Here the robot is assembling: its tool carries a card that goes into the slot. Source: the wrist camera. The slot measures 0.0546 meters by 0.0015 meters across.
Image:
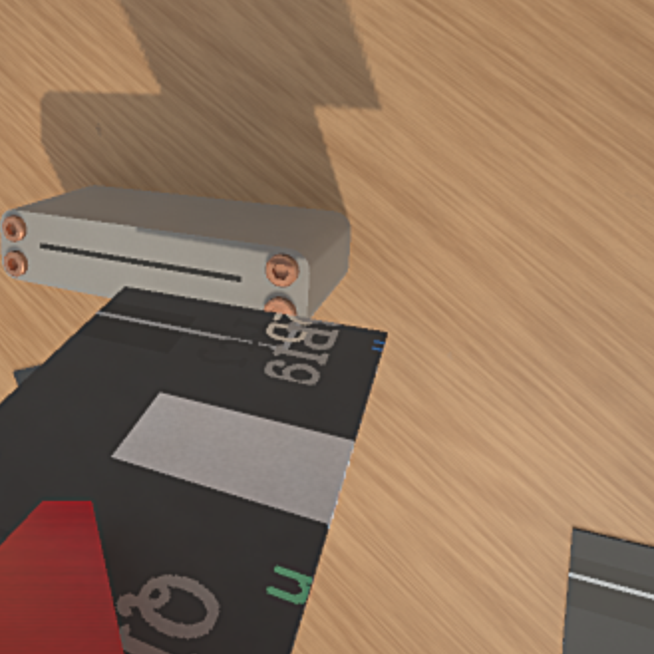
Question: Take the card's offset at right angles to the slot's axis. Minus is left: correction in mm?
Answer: -33 mm

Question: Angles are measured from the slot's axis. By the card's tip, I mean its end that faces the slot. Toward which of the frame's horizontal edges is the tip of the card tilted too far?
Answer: Toward the top edge

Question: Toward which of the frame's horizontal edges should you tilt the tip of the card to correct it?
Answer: Toward the bottom edge

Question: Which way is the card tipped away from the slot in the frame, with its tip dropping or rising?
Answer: rising

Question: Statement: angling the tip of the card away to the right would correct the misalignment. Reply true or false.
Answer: true

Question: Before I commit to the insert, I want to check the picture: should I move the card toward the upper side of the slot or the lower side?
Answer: Move it toward the upper side in the picture.

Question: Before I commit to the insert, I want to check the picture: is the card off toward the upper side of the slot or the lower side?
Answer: It's off toward the lower side in the picture.
